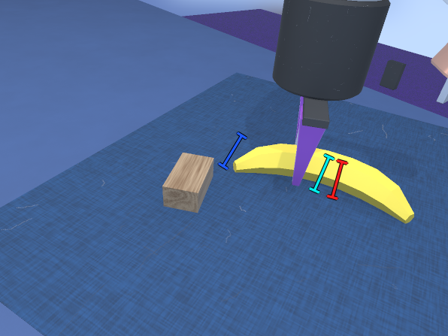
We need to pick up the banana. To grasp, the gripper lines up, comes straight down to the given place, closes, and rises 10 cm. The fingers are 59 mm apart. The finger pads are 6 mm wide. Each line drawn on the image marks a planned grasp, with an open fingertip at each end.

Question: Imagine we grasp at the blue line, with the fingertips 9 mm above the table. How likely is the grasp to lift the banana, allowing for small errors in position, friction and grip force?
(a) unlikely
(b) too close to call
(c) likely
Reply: a
